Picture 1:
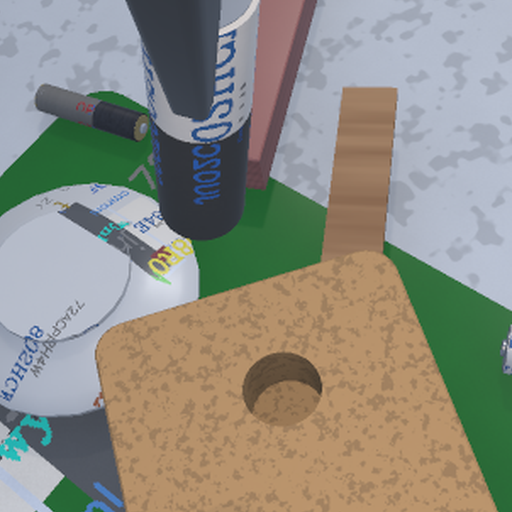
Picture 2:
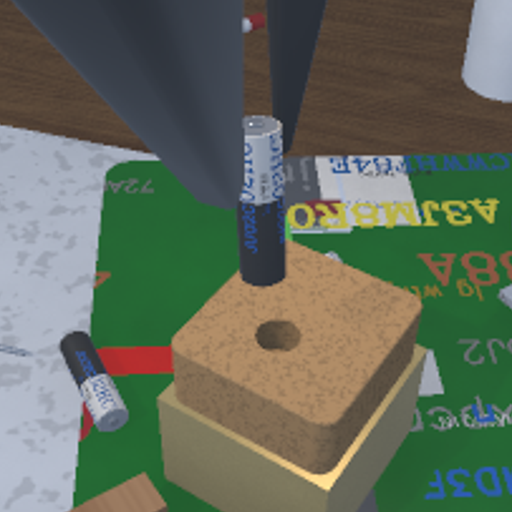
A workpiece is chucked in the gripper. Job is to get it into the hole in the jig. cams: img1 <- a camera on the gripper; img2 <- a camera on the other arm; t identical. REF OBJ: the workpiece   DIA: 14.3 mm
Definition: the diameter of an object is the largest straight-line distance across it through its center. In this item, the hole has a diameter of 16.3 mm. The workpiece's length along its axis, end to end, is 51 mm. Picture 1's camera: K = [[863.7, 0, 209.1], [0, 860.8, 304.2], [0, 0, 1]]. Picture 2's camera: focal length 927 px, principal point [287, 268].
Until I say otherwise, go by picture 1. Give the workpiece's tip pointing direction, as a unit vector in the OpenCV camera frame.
[0.00, 0.39, 0.92]
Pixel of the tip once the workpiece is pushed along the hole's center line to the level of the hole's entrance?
[240, 321]
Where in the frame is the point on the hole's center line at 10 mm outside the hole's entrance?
[276, 369]
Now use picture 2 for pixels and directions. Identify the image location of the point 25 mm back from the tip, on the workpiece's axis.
[259, 203]
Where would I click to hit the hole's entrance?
[278, 335]
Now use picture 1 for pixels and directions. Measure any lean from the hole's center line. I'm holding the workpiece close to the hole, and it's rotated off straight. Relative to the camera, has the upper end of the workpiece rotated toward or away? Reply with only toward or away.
toward
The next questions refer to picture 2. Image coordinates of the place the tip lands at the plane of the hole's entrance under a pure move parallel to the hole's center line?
[261, 371]
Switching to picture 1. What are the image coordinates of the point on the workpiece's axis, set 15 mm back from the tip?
[200, 154]
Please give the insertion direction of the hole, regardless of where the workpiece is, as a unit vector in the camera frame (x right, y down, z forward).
[0.17, 0.45, 0.88]
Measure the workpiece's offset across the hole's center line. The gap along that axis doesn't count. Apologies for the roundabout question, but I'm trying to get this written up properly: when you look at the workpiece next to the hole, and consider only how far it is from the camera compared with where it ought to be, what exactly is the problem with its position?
It's too far from the camera
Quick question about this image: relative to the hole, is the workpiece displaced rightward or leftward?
It's displaced leftward.
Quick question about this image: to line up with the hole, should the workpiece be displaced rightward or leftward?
It should be displaced rightward.
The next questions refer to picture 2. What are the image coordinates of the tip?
[263, 274]
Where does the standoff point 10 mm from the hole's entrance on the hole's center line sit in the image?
[279, 316]
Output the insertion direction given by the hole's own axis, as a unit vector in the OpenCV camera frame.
[-0.04, 0.73, 0.68]
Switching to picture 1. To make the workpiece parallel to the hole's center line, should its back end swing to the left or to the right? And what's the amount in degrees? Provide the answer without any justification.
8.6° left
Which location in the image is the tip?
[201, 203]
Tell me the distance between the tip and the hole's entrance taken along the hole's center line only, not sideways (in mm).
45.7
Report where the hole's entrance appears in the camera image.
[281, 388]
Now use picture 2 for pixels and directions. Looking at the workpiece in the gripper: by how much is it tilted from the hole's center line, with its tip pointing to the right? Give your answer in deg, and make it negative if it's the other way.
3.9
